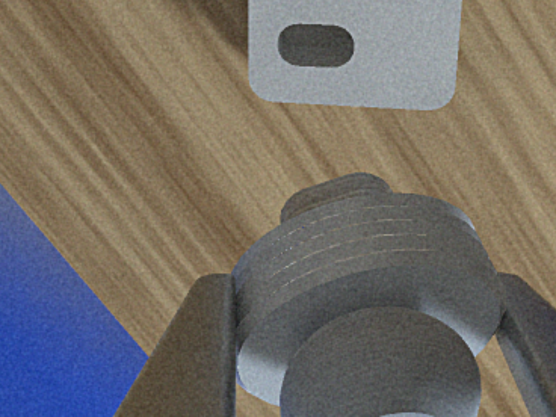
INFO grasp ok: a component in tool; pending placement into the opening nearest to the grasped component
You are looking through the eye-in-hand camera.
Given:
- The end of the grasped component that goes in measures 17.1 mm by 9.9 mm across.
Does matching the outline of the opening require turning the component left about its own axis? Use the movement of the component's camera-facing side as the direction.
no
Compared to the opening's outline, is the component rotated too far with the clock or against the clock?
against
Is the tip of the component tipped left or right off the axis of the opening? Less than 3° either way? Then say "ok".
left
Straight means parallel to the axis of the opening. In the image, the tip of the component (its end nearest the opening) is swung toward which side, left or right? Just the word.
left
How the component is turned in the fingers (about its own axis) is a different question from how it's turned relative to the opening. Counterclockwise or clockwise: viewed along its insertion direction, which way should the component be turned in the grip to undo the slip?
It should be turned clockwise in the grip.
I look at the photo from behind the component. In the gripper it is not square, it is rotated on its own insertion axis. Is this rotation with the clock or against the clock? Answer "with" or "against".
against
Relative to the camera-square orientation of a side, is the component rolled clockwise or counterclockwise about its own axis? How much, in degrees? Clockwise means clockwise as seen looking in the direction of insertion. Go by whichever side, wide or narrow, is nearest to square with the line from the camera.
8° counterclockwise
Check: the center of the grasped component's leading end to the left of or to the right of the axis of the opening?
right
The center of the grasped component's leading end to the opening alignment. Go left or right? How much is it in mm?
5.2 mm left
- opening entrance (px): (315, 45)
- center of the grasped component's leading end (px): (336, 207)
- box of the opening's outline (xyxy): [277, 23, 354, 67]
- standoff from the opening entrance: 63.2 mm
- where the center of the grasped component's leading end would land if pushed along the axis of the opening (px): (338, 48)
